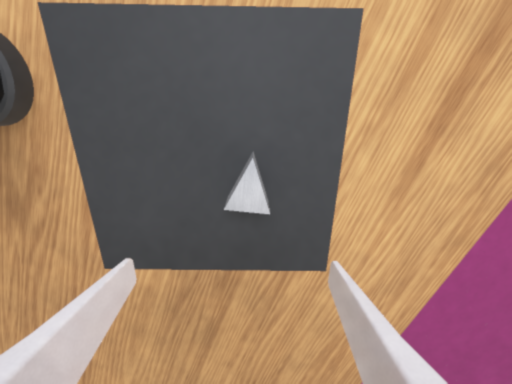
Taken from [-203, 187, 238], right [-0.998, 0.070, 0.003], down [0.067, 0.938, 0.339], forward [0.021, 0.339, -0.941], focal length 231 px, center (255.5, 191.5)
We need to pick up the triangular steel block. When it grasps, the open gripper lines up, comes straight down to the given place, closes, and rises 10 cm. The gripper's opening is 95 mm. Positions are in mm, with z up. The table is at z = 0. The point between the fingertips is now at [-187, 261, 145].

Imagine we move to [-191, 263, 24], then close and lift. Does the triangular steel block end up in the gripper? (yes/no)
yes

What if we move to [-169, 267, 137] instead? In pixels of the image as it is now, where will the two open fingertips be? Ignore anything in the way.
[111, 272] and [291, 274]

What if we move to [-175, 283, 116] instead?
[147, 269] and [296, 271]

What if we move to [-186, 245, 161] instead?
[103, 265] and [342, 268]

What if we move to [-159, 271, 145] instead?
[85, 289] and [273, 291]
